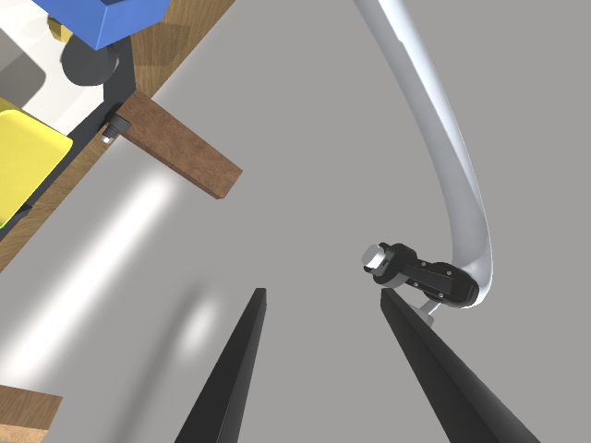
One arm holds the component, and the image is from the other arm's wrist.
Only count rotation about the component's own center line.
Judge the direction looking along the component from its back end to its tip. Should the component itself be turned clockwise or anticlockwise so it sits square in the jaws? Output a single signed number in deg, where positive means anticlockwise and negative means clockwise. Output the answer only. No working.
-19
